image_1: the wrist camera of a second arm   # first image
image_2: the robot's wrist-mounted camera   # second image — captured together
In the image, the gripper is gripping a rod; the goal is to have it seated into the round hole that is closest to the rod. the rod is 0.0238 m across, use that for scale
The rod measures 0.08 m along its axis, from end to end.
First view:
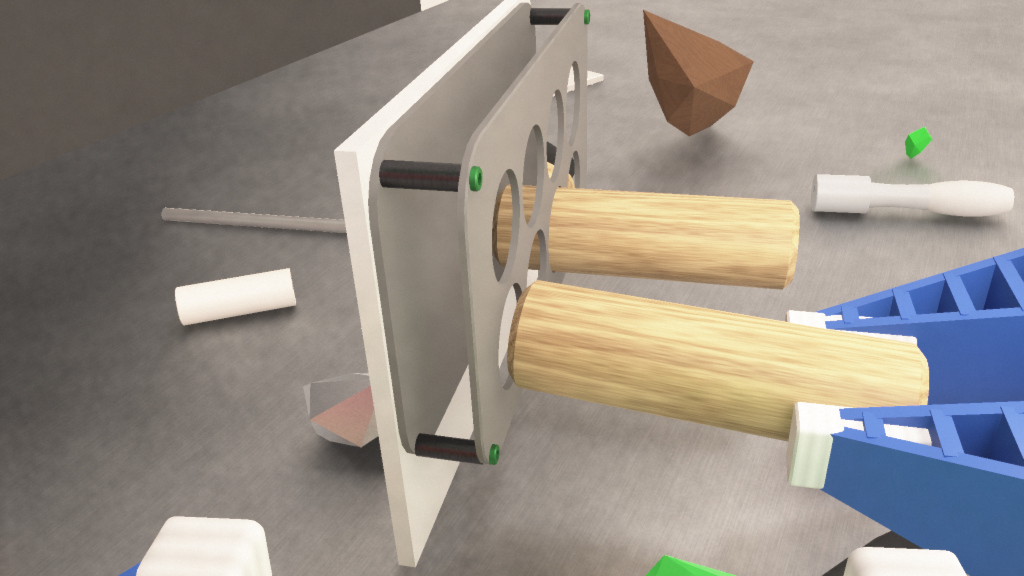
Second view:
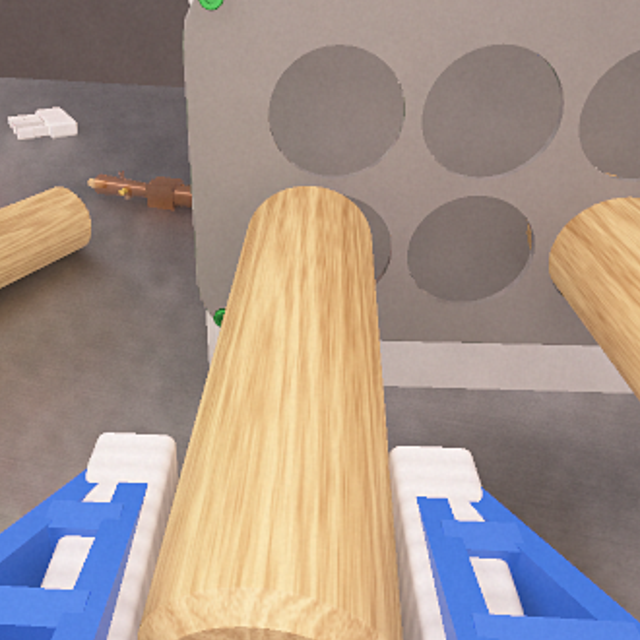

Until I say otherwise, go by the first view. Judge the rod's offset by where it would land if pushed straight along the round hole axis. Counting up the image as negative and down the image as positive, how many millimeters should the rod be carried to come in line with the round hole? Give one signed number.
+1.1 mm
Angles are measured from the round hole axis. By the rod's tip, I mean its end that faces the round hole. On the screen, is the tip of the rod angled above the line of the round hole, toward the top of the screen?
Yes
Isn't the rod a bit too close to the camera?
Yes
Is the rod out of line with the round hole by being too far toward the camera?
Yes
